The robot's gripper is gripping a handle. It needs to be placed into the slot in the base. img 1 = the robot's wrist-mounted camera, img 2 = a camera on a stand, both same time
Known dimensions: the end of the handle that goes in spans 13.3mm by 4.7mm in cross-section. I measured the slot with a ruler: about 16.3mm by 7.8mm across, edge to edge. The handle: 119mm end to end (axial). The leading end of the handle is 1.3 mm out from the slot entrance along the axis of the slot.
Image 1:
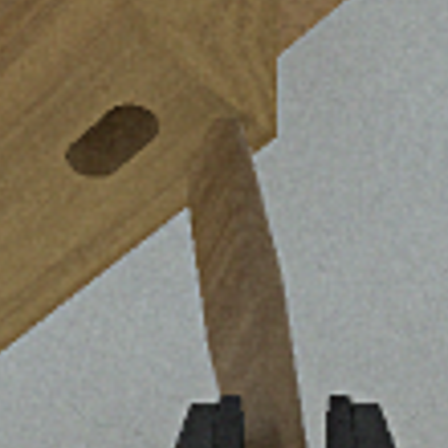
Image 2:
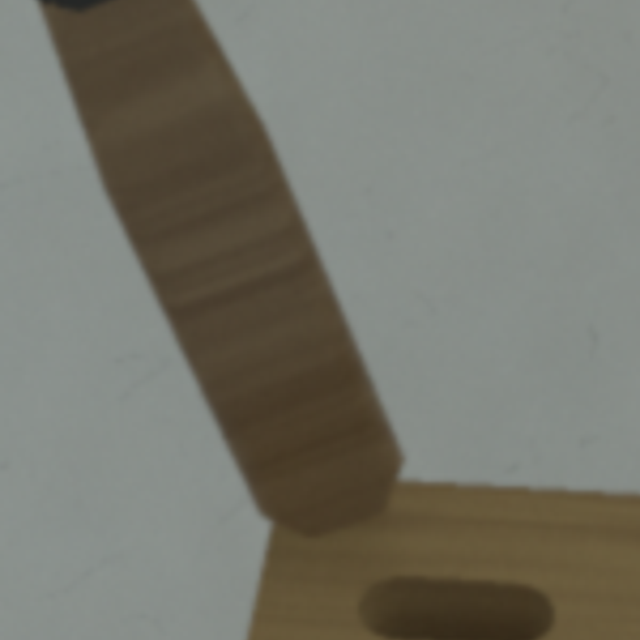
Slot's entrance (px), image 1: (112, 142)
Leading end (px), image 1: (211, 143)
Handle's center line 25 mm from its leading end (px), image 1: (230, 241)
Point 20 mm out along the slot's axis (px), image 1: (93, 248)
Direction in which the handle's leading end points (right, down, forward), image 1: [-0.15, -0.45, 0.88]
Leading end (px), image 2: (345, 515)
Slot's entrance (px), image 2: (456, 611)
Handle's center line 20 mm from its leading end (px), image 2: (267, 343)
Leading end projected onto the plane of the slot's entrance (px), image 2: (345, 526)
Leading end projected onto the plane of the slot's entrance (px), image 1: (212, 137)
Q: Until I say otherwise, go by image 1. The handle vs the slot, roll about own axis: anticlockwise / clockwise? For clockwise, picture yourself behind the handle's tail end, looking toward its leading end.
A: Anticlockwise
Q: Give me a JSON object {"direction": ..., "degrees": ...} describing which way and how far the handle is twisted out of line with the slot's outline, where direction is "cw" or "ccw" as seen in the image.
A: {"direction": "ccw", "degrees": 17}
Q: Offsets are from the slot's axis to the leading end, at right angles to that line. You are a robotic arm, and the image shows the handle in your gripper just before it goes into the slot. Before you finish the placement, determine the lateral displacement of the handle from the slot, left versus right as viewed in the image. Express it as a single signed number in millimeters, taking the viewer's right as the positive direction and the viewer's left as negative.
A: +13.8 mm
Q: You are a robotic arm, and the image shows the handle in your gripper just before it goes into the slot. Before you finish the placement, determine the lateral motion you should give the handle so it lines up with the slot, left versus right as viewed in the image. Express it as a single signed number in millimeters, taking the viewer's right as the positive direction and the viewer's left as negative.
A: -13.8 mm
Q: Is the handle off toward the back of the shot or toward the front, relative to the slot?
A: Toward the front
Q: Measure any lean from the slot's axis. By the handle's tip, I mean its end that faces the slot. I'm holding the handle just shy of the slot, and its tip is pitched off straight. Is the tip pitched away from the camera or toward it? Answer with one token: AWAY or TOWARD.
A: AWAY
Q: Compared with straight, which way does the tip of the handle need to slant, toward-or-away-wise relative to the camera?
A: Toward the camera
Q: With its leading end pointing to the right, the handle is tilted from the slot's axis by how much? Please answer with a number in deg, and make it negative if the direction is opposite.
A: -6
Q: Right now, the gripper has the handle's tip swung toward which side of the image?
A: Left
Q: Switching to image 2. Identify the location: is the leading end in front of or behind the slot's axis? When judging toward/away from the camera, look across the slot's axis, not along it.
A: Behind
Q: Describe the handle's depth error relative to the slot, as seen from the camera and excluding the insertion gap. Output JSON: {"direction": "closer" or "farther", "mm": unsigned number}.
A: {"direction": "farther", "mm": 10.8}
